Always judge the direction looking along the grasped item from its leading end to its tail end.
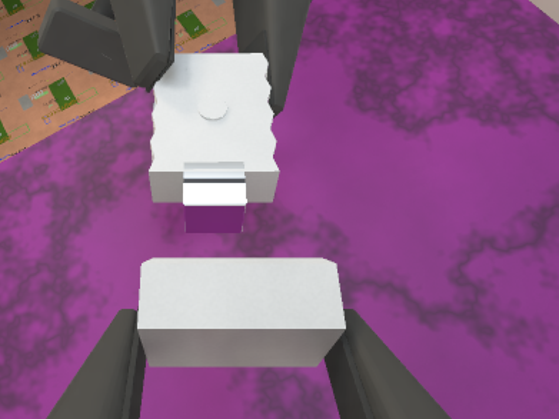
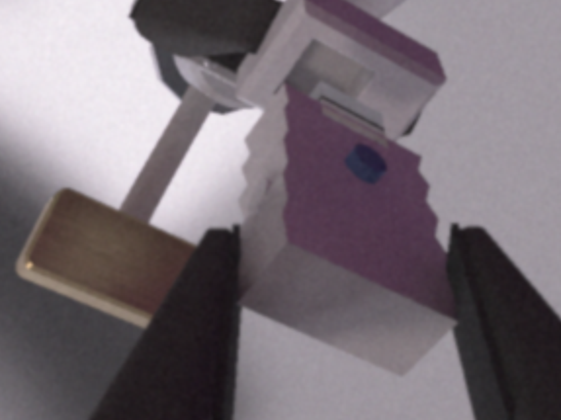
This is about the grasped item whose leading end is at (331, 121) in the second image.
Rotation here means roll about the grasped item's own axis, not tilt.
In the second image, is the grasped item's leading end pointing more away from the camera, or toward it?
Away
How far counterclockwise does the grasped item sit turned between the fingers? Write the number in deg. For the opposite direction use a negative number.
32
